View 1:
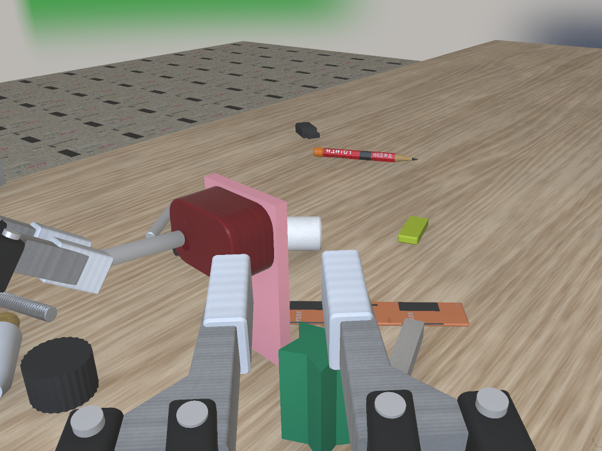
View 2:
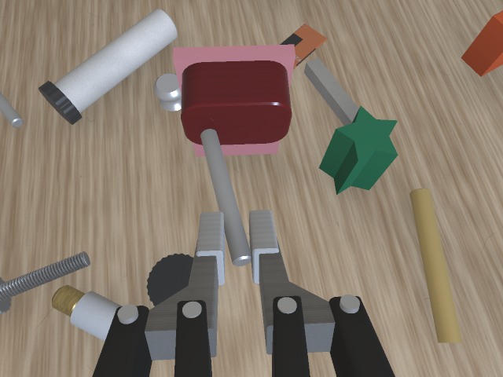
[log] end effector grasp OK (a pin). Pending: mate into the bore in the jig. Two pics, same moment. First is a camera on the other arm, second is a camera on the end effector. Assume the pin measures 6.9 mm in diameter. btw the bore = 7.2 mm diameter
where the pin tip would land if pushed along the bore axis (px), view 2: [208, 130]
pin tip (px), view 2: [208, 133]
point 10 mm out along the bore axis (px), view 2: [209, 154]
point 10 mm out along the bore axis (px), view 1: [164, 251]

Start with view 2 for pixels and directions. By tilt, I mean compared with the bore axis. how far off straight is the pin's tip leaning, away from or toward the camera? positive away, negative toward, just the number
+12°
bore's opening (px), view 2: [209, 133]
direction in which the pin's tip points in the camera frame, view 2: [-0.25, -0.81, 0.54]

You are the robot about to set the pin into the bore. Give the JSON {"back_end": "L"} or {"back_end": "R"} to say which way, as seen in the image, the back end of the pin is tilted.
{"back_end": "R"}
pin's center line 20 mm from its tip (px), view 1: [143, 248]
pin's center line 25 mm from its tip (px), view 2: [221, 181]

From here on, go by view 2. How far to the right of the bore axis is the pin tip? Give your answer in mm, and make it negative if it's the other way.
-0.5
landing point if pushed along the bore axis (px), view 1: [183, 236]
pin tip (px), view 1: [180, 238]
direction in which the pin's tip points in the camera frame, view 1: [0.56, -0.18, 0.81]
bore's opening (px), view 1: [184, 243]

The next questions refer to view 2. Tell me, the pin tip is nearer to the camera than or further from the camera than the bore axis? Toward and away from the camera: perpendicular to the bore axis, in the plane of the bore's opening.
nearer

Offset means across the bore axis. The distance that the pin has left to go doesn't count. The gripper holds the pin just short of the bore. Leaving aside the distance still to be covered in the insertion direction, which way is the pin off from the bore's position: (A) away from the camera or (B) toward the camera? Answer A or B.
B
